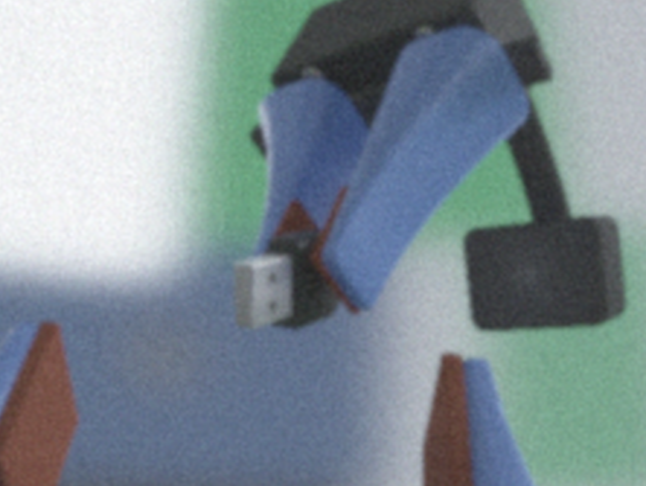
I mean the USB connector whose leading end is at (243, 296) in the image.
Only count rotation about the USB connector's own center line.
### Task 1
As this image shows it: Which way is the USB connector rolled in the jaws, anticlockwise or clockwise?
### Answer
Clockwise
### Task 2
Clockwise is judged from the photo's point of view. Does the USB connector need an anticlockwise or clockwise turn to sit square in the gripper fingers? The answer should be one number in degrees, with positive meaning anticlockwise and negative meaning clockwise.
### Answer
16
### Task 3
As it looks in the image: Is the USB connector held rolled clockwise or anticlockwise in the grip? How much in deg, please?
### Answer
Clockwise, 16°
